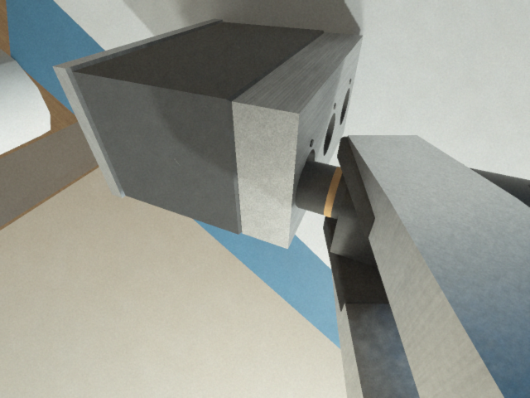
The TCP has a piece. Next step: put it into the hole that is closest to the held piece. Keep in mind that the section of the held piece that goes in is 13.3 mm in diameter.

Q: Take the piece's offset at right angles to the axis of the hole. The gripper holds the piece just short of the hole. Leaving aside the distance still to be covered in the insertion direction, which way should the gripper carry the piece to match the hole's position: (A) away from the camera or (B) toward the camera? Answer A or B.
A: A
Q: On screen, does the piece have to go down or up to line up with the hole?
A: Up
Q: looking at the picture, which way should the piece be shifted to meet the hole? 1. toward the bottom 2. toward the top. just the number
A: 2
